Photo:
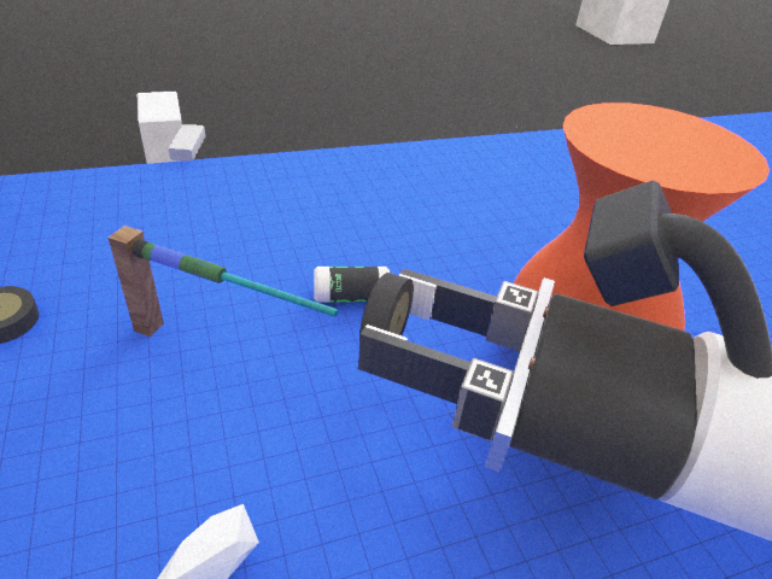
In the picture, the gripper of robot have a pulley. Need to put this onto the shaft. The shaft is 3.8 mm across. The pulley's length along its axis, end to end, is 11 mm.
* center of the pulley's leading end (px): (375, 311)
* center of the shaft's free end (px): (337, 313)
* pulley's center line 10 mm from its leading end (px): (396, 318)
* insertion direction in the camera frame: [-0.93, -0.29, 0.23]
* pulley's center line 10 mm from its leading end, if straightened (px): (396, 318)
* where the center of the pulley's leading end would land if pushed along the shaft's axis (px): (337, 299)

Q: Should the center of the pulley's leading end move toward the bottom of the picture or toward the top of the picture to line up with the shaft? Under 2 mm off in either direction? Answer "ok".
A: down

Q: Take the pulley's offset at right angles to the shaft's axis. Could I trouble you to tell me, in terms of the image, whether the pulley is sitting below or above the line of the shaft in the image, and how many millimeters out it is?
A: Above, 6.3 mm

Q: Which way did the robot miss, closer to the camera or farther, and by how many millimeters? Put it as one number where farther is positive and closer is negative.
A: -5.4 mm
